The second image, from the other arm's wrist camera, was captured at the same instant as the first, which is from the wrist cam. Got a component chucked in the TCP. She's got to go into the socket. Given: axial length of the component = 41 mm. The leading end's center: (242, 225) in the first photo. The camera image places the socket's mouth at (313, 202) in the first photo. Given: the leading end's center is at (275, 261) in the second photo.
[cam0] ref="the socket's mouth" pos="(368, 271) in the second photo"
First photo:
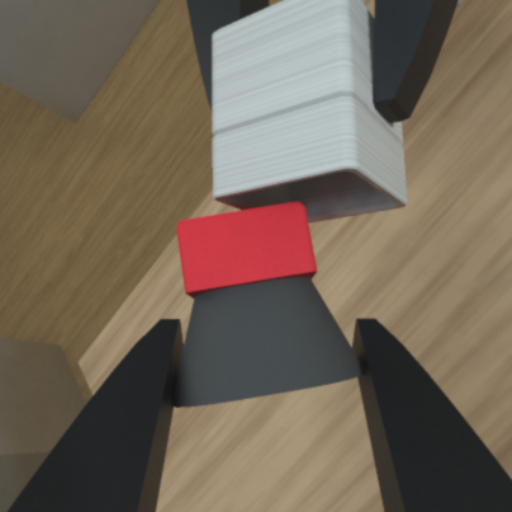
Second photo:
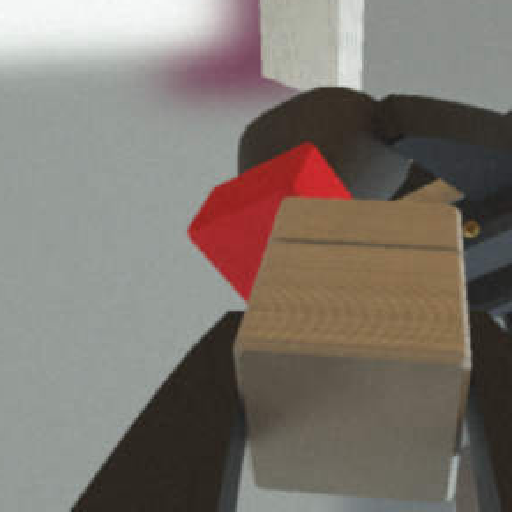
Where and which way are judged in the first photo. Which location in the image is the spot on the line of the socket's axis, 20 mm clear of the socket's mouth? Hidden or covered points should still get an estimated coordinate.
(316, 286)

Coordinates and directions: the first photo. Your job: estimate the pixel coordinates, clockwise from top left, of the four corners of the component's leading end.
(177, 220), (301, 200), (293, 229), (194, 245)

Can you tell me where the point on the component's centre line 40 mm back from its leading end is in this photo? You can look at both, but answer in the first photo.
(268, 384)

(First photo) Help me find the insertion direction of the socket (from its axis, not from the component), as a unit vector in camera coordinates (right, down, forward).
[-0.02, -0.99, 0.17]

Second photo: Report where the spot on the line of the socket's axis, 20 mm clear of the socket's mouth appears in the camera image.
(374, 219)

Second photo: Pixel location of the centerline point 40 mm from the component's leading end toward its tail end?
(320, 161)

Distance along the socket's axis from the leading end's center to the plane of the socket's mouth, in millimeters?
2.6 mm

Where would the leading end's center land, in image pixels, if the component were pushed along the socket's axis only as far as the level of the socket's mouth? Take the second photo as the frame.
(273, 269)

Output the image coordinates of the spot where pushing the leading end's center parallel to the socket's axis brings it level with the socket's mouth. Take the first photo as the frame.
(242, 215)

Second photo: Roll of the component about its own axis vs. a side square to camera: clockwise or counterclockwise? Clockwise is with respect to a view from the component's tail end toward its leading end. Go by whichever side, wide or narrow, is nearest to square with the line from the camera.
counterclockwise

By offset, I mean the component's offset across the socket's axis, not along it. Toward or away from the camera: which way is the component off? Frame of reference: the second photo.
Away from the camera

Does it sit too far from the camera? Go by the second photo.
Yes.

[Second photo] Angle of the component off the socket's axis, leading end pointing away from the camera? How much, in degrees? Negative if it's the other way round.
5.7

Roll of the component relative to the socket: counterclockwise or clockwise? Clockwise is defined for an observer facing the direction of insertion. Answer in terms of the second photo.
clockwise

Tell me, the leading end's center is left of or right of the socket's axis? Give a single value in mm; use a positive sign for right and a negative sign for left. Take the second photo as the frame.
-19.7

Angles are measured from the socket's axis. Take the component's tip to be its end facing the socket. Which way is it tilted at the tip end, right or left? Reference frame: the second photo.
left

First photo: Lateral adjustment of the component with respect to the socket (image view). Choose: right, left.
Right

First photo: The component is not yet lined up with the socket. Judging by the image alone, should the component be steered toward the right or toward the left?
Toward the right

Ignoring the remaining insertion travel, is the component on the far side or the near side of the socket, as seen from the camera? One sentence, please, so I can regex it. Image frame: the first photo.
It is on the far side.

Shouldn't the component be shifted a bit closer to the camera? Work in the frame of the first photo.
Yes
